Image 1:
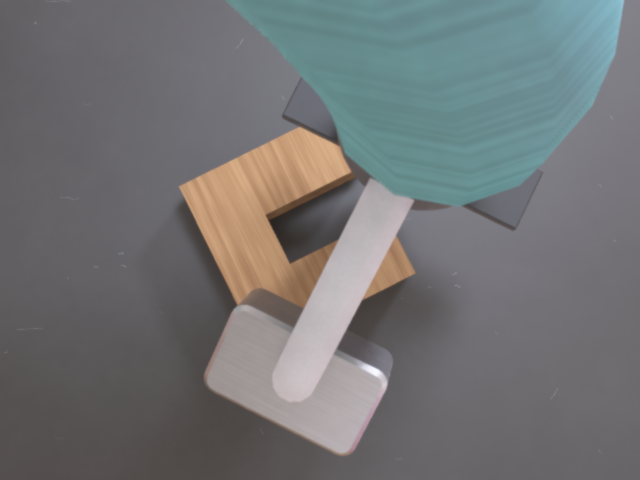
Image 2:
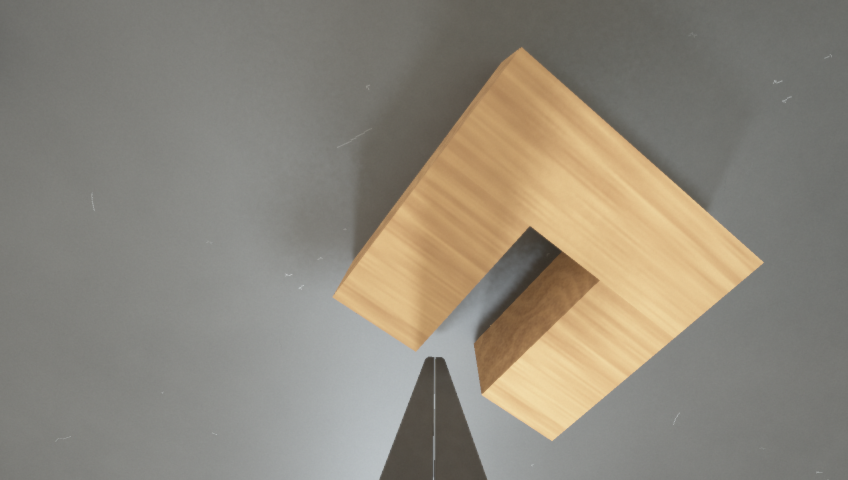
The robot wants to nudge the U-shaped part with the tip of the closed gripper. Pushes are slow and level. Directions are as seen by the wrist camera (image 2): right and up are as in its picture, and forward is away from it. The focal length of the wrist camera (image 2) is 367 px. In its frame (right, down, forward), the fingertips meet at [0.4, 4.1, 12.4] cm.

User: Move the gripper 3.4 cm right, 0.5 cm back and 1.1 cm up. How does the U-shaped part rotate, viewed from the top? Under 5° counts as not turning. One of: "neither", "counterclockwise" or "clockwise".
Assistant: counterclockwise

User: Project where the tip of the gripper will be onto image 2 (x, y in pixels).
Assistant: [541, 334]

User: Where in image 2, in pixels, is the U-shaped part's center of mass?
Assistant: [535, 253]

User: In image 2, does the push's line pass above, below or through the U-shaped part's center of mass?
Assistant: Below it

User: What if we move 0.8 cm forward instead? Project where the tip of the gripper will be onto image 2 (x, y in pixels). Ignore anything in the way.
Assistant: [434, 354]

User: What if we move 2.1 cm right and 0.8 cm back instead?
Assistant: [501, 370]
